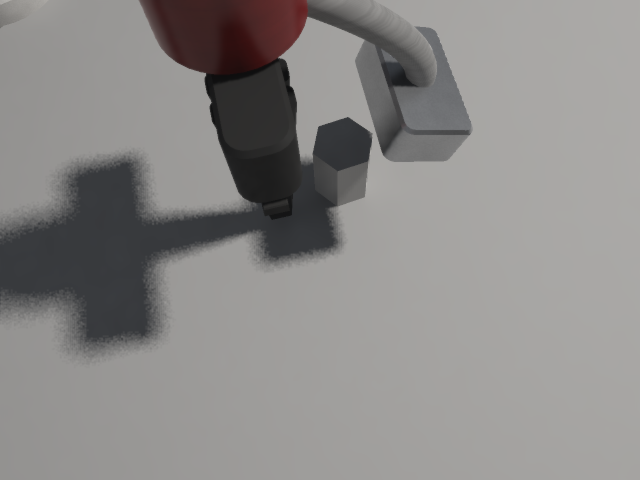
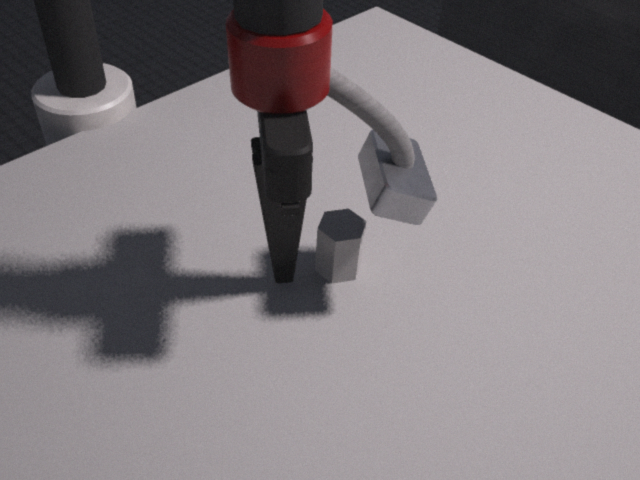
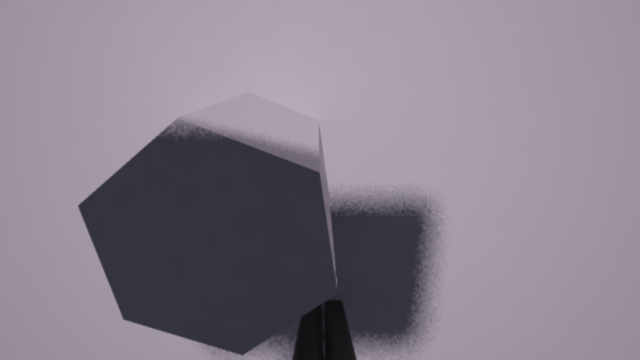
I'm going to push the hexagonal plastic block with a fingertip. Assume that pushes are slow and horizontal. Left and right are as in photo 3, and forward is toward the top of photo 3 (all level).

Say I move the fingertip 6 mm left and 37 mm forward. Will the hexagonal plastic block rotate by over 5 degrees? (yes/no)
yes
